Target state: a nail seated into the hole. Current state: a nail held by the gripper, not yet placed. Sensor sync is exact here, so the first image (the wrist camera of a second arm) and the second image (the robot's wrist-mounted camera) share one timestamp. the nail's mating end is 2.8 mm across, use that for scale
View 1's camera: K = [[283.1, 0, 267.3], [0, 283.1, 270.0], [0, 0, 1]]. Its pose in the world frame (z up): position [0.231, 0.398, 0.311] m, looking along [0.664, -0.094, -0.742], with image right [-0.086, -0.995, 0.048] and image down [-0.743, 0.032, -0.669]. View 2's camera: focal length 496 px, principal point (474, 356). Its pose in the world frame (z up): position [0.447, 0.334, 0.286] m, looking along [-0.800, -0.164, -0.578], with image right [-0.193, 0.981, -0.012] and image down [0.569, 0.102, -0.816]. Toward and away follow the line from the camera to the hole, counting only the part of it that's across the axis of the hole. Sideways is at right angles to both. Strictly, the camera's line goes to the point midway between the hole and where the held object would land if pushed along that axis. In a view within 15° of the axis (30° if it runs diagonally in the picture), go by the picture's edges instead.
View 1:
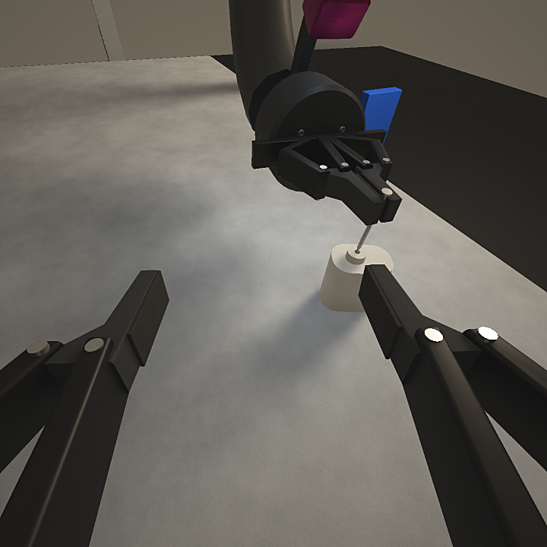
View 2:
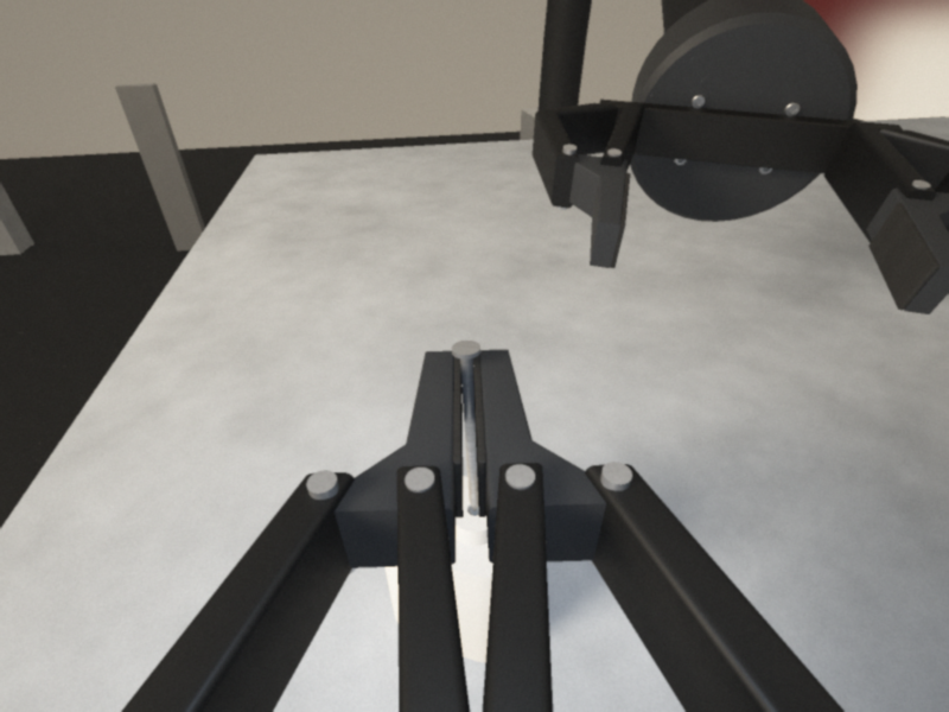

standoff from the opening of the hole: 0.2 mm
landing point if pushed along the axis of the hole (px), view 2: (474, 511)
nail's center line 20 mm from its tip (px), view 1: (367, 229)
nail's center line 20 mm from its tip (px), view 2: (471, 453)
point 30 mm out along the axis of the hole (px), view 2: (473, 425)
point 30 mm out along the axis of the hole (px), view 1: (371, 216)
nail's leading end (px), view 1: (357, 251)
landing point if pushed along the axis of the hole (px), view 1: (356, 251)
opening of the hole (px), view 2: (475, 509)
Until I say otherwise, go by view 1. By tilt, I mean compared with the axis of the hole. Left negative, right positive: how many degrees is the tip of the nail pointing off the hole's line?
-4°
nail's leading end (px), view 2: (474, 510)
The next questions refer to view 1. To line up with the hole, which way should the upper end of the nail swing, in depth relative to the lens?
Away from the lens
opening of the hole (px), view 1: (357, 251)
